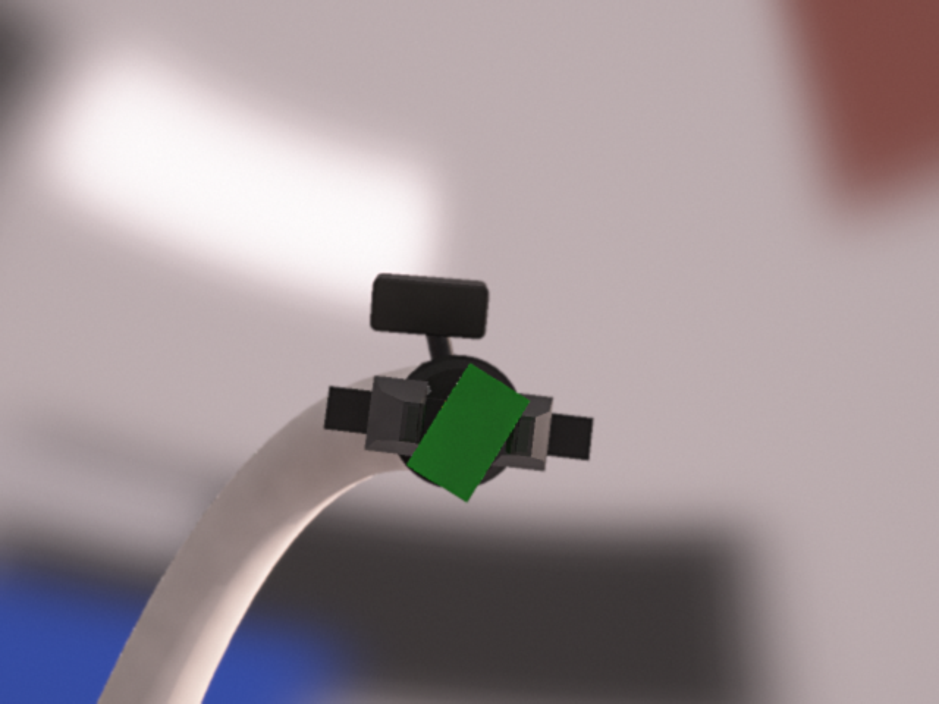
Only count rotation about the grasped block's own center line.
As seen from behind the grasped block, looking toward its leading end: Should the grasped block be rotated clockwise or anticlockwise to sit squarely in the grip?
Clockwise
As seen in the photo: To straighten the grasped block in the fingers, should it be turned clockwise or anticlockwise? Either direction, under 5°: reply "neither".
Anticlockwise
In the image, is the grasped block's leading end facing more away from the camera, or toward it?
Toward
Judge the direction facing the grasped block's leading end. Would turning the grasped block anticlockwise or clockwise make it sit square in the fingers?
Anticlockwise
